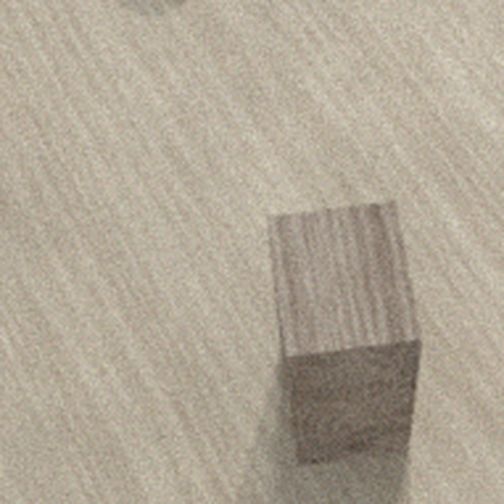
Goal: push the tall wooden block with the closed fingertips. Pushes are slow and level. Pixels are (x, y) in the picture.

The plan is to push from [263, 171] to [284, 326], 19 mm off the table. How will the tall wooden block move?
It slides, and turns counterclockwise by about 25° (seen from above).

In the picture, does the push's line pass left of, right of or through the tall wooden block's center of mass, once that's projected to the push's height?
Left of it

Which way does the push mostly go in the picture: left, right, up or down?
down
